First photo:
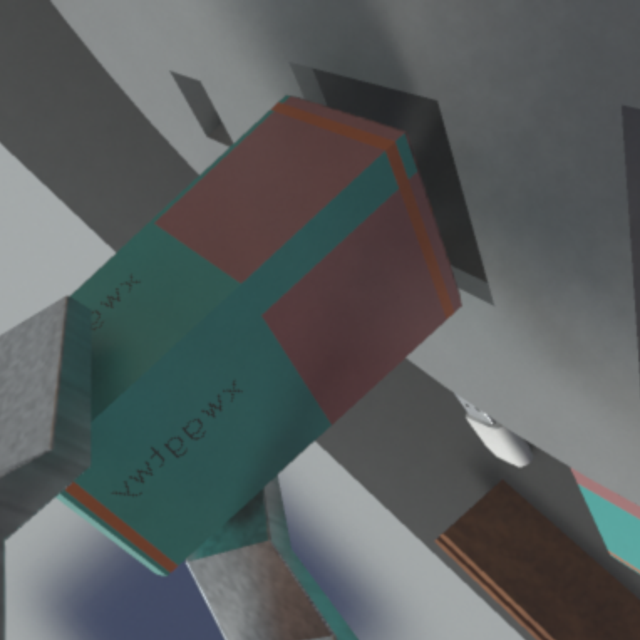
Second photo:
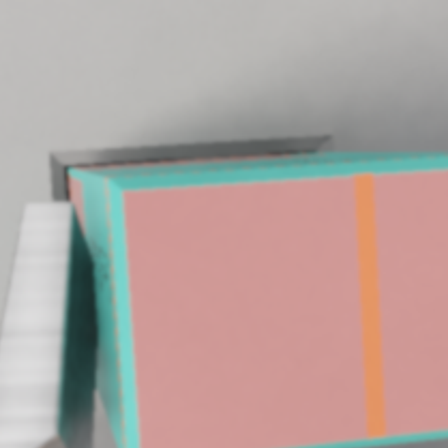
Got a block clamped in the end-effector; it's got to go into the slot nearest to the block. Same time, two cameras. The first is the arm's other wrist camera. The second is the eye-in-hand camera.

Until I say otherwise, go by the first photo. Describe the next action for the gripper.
It's lined up and straight, so push it straight in.
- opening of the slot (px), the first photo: (393, 186)
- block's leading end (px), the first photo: (380, 198)
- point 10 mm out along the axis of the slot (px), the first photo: (344, 232)
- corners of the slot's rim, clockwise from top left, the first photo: (301, 75), (428, 110), (482, 293), (370, 238)
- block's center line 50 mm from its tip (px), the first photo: (134, 426)
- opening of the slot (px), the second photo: (200, 247)
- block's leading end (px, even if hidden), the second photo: (203, 247)
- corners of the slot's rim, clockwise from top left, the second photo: (64, 165), (320, 149), (329, 324), (77, 347)
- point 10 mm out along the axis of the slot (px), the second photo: (213, 253)
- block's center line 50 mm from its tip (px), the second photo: (292, 291)
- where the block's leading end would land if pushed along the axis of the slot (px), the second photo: (200, 246)
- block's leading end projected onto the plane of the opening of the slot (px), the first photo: (393, 186)
